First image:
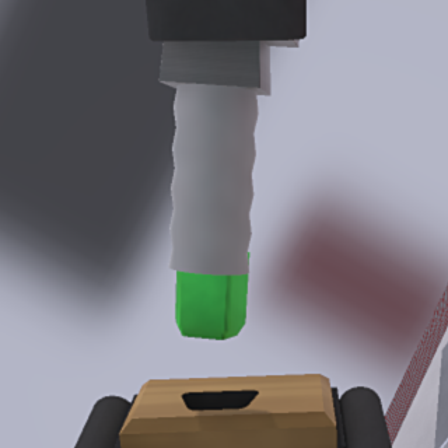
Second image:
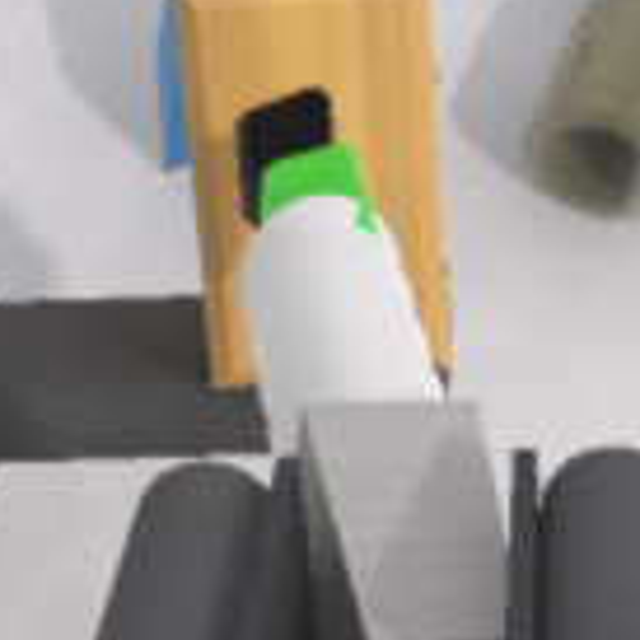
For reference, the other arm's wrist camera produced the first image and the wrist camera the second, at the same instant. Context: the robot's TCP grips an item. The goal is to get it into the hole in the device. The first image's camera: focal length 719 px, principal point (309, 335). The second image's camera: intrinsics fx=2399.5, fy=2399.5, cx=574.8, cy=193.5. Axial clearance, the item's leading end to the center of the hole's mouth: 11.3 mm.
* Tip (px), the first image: (206, 335)
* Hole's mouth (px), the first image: (219, 400)
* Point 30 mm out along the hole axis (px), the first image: (205, 223)
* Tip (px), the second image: (301, 205)
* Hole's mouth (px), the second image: (287, 168)
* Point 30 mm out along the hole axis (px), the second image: (282, 335)
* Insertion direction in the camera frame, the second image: [-0.10, -0.38, 0.92]
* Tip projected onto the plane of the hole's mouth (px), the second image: (302, 150)
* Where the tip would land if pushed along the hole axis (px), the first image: (211, 397)

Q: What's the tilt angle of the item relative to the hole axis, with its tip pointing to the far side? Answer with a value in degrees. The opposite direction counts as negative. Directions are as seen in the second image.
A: -5

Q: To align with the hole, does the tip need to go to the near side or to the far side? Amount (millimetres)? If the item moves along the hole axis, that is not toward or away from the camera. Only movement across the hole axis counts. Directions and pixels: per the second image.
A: Far side, 1.6 mm

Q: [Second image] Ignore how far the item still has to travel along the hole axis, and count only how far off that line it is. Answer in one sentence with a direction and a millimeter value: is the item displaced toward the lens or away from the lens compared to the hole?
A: It is displaced 1.6 mm toward the lens.

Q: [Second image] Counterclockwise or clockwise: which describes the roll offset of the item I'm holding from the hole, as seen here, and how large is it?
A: Clockwise, 8°.

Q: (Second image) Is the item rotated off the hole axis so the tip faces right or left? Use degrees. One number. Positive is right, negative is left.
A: -7

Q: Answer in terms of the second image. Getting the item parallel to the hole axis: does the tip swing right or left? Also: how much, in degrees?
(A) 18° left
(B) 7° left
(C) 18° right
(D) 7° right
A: D
